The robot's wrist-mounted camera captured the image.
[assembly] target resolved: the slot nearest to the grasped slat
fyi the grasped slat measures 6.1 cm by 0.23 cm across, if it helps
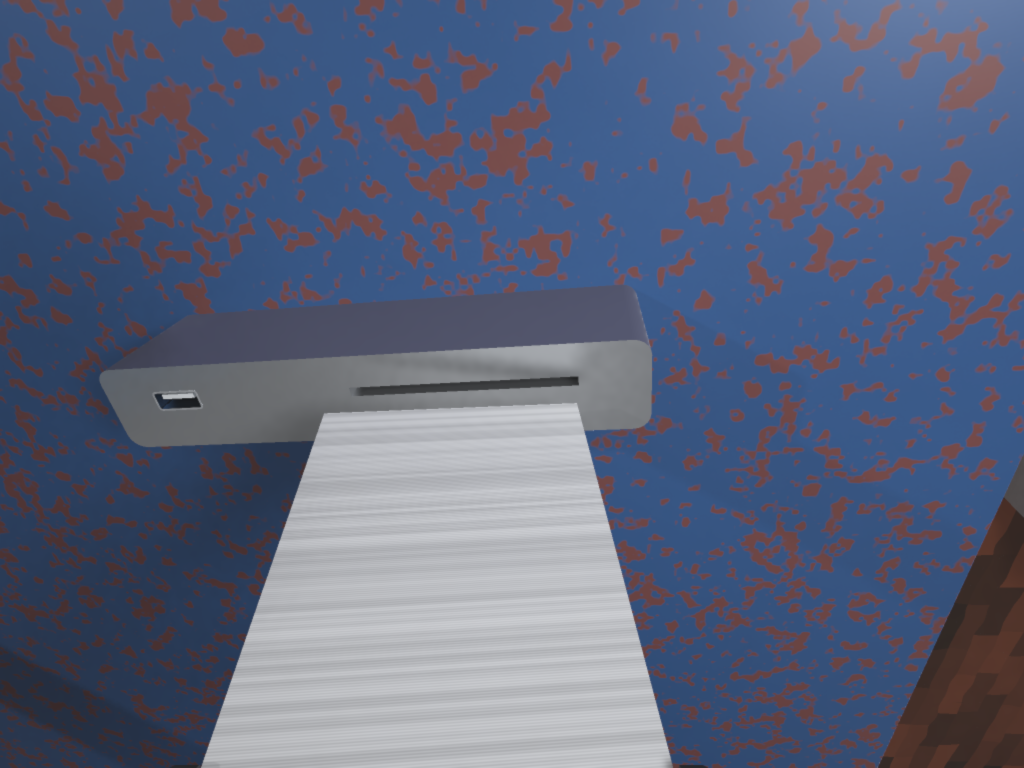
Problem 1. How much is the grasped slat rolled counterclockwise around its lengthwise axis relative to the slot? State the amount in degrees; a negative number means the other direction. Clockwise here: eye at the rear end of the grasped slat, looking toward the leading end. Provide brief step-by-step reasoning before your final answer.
Across its leading end, its midline runs from (326, 416) to (575, 406)
Matched to the slot, that would run from (329, 427) to (575, 396)
So it's rolled about 6° clockwise
=> -6

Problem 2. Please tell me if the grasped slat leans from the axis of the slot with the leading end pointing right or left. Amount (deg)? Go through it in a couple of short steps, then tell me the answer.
Leading end at (452, 411)
50 mm back along its center line: (445, 586)
If it were straight, that would be at (397, 570)
The difference has a component of 50.4 px right
At about 5.89 px/mm, that's 50.4 / 5.89 = 8.6 mm
Its rear end leans asin(8.6 / 50) = 10° that way, so its leading end points left
=> Left, 10°

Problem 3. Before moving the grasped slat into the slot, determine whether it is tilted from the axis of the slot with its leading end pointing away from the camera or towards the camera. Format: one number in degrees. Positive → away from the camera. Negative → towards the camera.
-1

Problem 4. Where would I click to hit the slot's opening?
(461, 386)

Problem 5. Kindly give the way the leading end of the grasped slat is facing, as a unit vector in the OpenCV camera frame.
[-0.07, -0.57, 0.82]

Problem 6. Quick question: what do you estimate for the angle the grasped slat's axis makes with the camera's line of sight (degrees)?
37°

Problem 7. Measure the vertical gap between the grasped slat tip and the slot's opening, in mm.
12.5 mm

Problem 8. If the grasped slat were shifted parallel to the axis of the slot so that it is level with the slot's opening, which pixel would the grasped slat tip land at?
(461, 386)
